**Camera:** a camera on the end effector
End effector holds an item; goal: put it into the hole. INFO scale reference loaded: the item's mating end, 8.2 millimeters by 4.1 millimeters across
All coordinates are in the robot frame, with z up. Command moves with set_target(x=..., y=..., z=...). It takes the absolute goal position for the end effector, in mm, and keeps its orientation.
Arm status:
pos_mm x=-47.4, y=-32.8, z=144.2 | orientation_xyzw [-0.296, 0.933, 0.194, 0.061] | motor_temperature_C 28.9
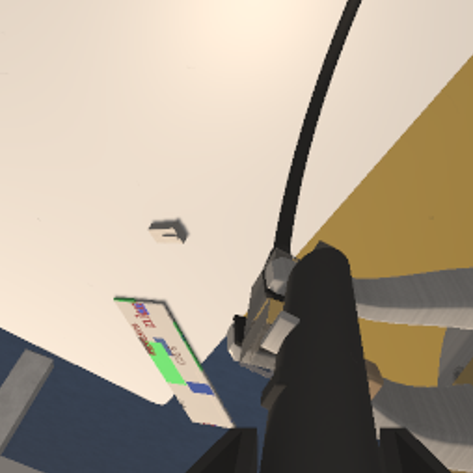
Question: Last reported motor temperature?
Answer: 28.9 C
